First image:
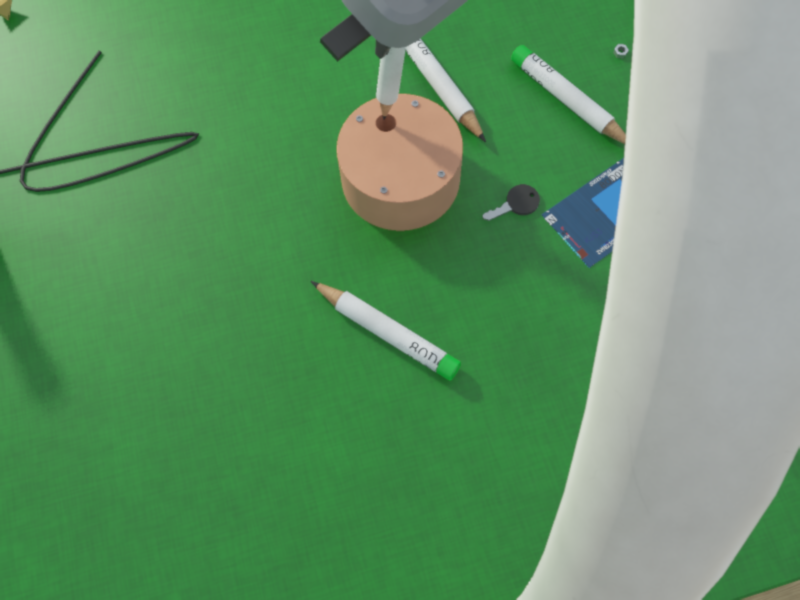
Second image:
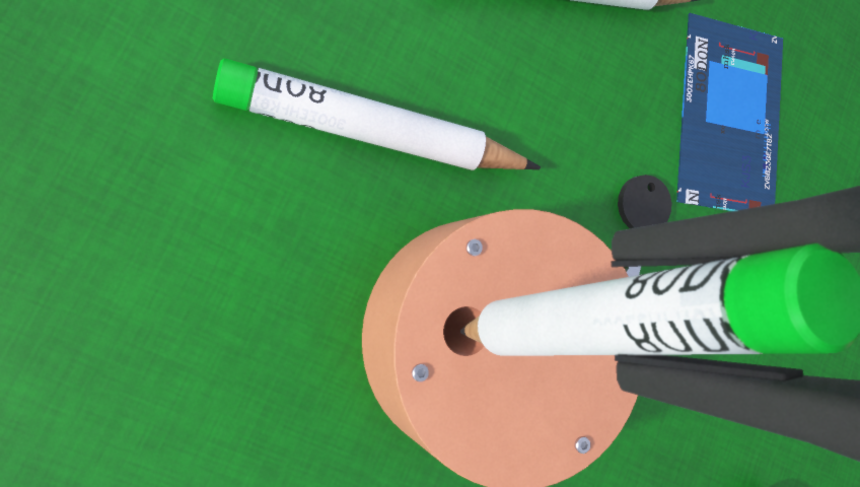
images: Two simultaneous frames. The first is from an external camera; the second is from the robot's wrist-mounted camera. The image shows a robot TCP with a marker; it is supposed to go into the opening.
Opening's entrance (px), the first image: x=385, y=122
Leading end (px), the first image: x=384, y=119
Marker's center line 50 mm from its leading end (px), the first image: x=390, y=74
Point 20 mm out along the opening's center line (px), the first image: x=385, y=106
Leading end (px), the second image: x=462, y=331
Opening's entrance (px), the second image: x=466, y=331
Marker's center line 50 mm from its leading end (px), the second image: x=547, y=323
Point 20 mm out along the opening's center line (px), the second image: x=492, y=336
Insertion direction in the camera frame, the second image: [-0.32, 0.05, 0.95]
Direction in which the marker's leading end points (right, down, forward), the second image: [-0.36, 0.16, 0.92]
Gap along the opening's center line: 2 mm
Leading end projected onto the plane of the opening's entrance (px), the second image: x=459, y=330
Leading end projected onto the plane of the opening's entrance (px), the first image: x=384, y=120

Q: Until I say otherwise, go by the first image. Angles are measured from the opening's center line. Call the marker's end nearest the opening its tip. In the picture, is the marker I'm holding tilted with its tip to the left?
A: Yes

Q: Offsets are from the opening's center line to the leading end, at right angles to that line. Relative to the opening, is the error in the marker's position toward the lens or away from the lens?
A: Away from the lens

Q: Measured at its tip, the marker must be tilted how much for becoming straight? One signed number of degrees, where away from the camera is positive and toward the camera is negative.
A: +2°

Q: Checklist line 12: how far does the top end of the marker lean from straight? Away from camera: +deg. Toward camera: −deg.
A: 2°

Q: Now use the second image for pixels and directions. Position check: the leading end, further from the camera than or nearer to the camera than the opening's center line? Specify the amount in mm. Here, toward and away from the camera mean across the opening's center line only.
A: Nearer, 2 mm
